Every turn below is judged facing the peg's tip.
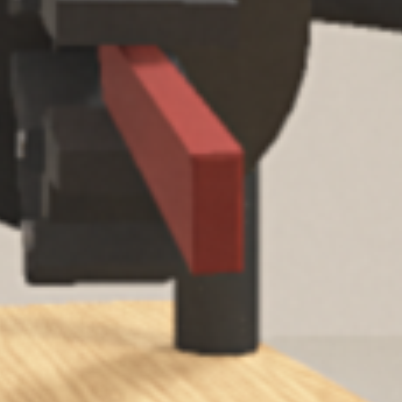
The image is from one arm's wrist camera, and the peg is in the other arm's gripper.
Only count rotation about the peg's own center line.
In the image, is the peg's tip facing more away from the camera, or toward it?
Toward
